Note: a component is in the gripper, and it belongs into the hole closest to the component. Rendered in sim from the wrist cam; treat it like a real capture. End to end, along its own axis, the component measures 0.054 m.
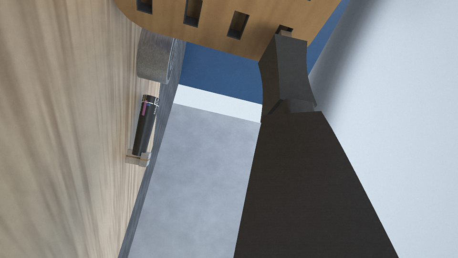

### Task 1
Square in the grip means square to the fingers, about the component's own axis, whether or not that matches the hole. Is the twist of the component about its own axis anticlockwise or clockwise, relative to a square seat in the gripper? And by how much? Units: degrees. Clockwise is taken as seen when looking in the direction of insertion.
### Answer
clockwise, 25 degrees
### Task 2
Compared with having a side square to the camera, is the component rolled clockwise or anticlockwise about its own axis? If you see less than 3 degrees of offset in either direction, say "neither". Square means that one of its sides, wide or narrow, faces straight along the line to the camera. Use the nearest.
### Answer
clockwise
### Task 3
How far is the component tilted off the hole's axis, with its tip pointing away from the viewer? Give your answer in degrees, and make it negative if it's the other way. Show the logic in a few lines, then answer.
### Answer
If it were straight, the component would be seen about 40° from end-on
It's seen about 46° from end-on
Its rear end leans 46 - 40 = 6° away from the viewer, so its tip points toward the viewer
Answer: -6
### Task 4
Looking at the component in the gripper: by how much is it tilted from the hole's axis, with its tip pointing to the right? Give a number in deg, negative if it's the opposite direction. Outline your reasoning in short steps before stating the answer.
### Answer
Tip at [280, 40]
30 mm back along its center line: [286, 104]
If it were straight, that would be at [280, 100]
The difference has a component of 5.4 px to the right
At about 2.97 px/mm, that's 5.4 / 2.97 = 1.8 mm
Its rear end leans asin(1.8 / 30) = 3° that way, so its tip points to the left
Answer: -3
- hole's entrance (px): [279, 38]
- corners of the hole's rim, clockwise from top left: [280, 25], [292, 29], [279, 50], [268, 47]
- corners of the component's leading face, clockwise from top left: [280, 29], [290, 31], [279, 50], [270, 48]
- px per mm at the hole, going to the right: 2.6
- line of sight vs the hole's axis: 40 degrees
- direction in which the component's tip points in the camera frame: [0.02, -0.90, 0.44]
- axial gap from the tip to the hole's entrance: 0.7 mm
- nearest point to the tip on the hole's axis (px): [279, 40]
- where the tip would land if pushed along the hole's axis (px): [280, 39]
